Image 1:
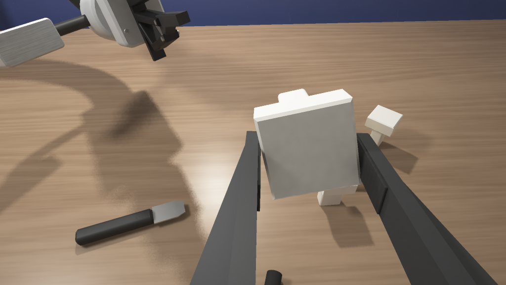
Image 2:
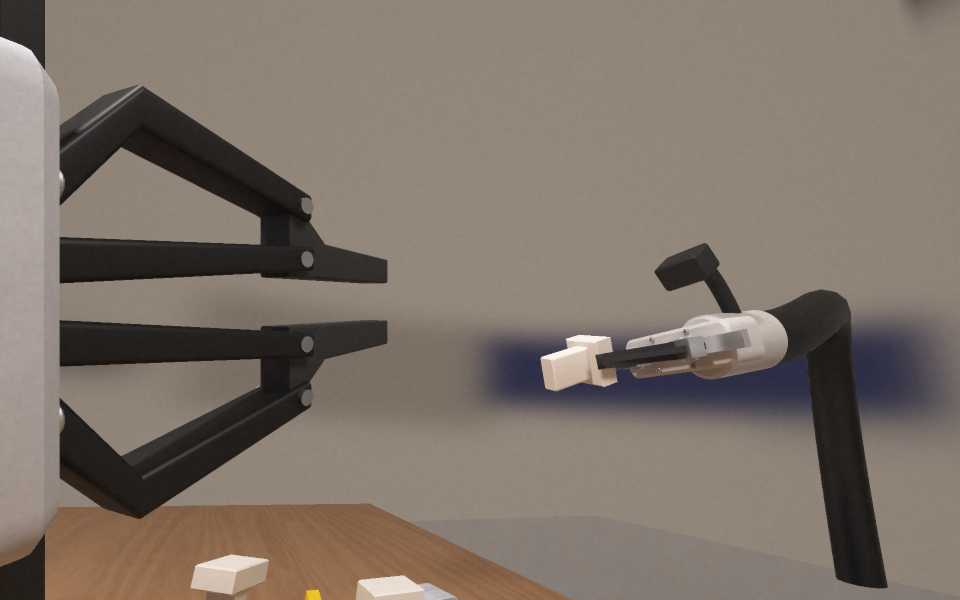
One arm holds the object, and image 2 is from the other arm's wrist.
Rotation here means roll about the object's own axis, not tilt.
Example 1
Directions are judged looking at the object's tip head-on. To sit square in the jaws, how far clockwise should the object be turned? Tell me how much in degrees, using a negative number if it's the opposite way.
-14

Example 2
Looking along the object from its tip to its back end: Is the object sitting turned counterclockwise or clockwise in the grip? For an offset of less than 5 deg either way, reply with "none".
clockwise

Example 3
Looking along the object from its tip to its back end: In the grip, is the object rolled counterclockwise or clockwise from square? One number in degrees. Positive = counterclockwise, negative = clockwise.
-14
